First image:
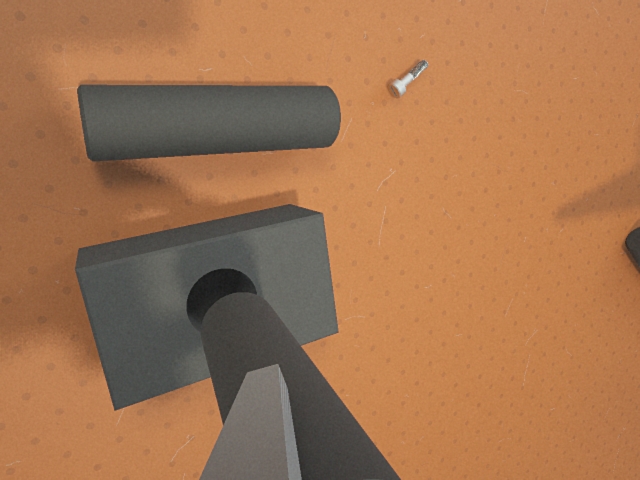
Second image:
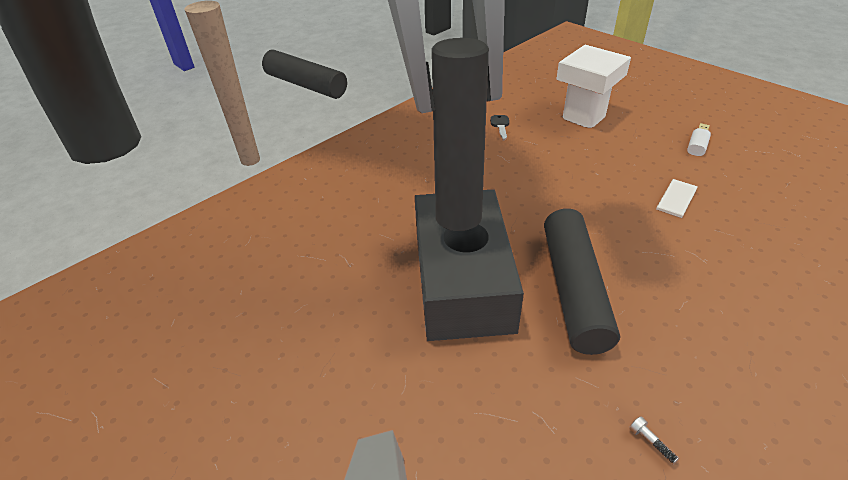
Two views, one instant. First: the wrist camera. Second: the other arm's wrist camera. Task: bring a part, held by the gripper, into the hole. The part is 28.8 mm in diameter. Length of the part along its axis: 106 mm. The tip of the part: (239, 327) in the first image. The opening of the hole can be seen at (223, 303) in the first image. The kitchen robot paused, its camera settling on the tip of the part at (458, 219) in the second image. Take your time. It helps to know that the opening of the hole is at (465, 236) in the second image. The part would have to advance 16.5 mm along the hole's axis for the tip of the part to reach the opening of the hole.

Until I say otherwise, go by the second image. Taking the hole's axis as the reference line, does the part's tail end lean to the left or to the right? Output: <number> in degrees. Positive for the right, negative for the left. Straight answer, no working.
0
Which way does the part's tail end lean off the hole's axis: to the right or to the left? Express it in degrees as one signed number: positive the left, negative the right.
0
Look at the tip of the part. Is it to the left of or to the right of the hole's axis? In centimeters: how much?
left, 0.48 cm
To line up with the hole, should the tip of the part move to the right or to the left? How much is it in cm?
right, 0.48 cm
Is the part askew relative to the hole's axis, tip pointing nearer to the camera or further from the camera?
nearer
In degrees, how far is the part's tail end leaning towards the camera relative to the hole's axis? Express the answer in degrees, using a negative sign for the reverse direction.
-6
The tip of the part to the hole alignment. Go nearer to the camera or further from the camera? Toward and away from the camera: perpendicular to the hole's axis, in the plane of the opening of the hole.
further
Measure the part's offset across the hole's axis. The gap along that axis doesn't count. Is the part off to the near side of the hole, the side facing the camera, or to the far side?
near
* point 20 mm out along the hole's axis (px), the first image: (236, 319)
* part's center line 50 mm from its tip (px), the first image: (270, 393)
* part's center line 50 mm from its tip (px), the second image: (459, 146)
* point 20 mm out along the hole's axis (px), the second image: (466, 213)
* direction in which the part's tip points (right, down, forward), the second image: [0.03, 0.80, 0.61]
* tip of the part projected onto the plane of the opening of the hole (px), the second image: (458, 238)
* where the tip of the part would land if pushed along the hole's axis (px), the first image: (227, 313)
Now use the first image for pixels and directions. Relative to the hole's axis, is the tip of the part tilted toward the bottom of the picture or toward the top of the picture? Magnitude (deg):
0°
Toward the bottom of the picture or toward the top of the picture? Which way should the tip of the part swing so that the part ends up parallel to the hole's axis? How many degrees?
0°
